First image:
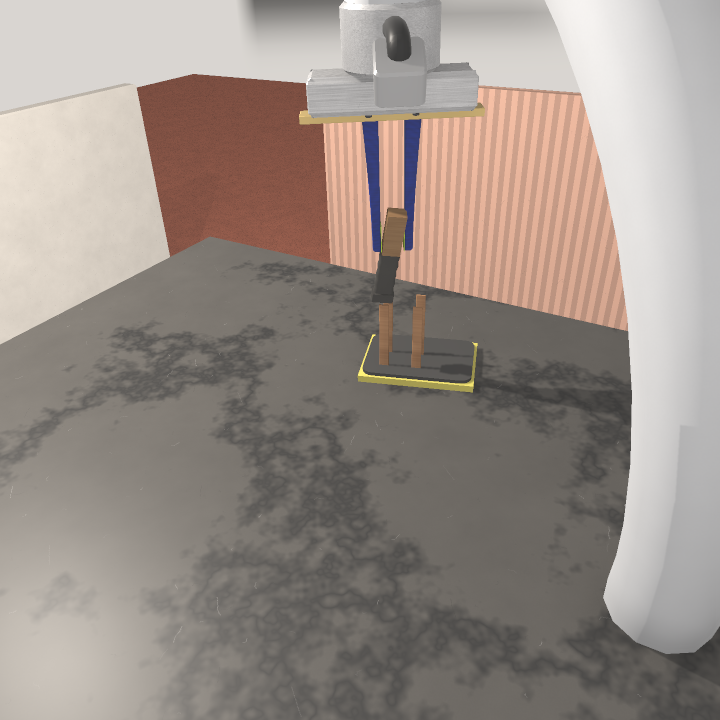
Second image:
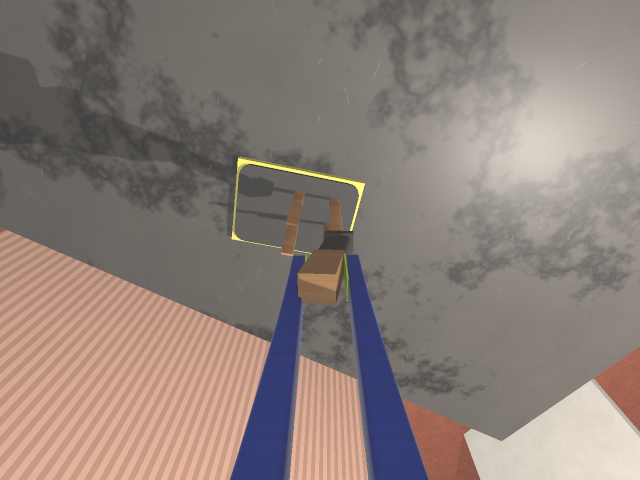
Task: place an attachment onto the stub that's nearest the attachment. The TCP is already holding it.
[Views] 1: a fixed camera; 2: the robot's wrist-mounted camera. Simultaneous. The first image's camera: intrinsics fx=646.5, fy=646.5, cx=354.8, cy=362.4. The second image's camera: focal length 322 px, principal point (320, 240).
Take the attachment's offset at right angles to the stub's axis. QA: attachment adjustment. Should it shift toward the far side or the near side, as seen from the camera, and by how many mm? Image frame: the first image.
Near side, 2 mm
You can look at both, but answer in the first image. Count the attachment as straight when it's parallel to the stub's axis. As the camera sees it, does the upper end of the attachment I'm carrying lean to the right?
Yes
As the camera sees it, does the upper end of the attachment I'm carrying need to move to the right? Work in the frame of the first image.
No
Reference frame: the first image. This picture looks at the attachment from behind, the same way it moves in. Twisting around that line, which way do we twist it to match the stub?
Clockwise.
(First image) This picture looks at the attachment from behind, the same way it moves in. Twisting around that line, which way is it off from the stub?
Counterclockwise.
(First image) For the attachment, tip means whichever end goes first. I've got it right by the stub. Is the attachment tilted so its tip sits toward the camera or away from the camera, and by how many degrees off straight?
Tip away from the camera, 15.2°
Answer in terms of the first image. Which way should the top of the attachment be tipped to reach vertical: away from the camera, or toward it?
away
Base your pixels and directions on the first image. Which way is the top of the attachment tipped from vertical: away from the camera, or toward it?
toward
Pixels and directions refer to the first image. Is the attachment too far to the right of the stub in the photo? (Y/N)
N
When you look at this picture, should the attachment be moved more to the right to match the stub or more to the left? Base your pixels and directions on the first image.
right
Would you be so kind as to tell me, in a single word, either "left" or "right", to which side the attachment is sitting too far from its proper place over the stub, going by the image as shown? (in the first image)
left
